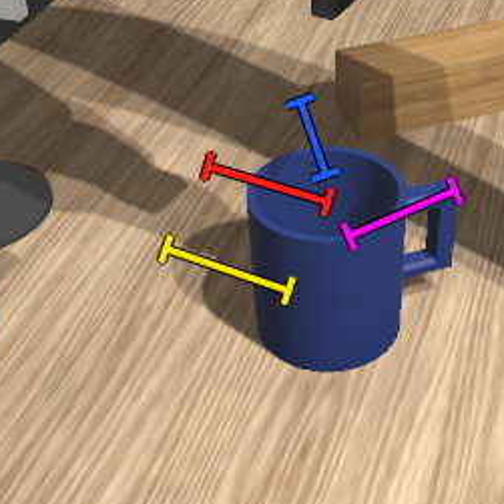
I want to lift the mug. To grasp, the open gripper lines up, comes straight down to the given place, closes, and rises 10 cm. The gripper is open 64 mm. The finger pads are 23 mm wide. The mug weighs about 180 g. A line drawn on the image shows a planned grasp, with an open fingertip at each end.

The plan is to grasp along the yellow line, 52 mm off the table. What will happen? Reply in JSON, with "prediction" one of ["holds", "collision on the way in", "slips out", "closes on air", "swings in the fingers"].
{"prediction": "collision on the way in"}
